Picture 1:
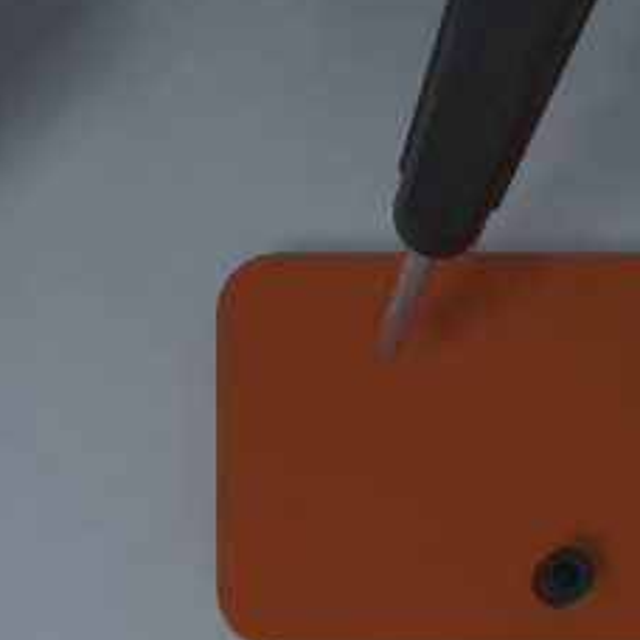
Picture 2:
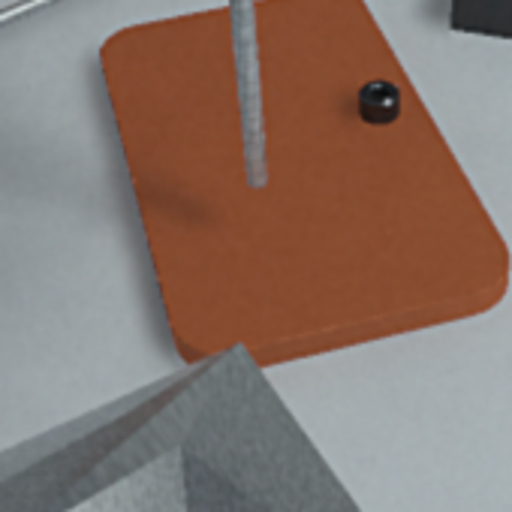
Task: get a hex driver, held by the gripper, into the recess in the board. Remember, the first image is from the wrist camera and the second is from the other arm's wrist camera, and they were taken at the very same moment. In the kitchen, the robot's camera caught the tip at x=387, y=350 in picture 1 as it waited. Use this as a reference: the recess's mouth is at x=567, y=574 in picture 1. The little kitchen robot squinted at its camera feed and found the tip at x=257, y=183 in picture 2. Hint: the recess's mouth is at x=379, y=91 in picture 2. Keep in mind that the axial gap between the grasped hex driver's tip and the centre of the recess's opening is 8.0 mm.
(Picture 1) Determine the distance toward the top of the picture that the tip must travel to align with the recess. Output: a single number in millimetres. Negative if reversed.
-31.6
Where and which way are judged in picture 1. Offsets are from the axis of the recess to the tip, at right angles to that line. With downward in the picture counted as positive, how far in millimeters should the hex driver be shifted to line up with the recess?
+31.6 mm
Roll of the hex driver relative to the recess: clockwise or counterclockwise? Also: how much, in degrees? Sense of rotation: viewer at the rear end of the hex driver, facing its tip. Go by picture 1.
0.0°
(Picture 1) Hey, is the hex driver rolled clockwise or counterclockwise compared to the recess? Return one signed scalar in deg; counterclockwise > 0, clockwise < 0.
0.0
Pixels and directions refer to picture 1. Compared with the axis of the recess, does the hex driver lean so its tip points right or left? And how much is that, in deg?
Left, 0.6°
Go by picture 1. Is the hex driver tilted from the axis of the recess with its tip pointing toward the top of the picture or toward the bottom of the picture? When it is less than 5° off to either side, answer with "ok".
ok
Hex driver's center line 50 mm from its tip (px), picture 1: x=447, y=191
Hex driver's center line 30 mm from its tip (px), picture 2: x=244, y=38
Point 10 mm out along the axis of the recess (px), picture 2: x=378, y=49
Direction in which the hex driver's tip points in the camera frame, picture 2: [0.05, 0.72, 0.69]
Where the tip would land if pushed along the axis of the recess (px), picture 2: x=261, y=216
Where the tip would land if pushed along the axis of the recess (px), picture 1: x=380, y=369
